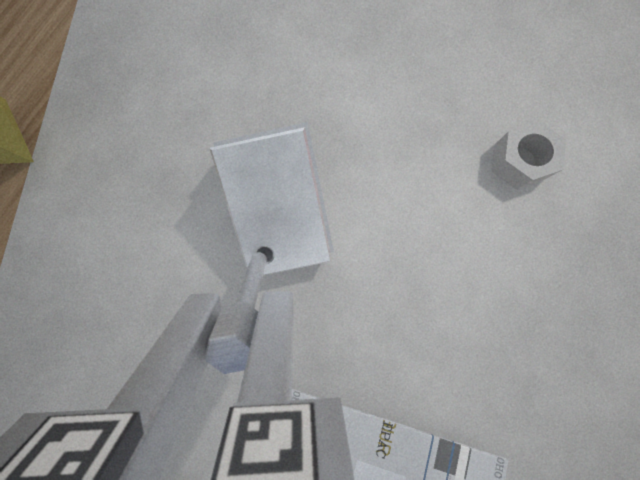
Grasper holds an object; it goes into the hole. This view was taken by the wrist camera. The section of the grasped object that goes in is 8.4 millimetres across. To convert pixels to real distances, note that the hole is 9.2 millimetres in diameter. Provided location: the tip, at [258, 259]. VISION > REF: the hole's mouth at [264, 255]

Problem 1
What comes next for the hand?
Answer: Swing the object's tail end 4° to the near side, pivoting on its tip. Shift the object 2 mm right and 2 mm to the near side. Then guide it straight in.
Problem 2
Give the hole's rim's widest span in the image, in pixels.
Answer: 17
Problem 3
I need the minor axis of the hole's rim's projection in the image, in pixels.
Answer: 16
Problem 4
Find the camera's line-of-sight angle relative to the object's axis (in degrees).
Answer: 28
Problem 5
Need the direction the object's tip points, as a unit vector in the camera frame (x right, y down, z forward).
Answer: [-0.04, -0.39, 0.92]
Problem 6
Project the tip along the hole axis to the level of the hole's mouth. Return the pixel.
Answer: [259, 257]
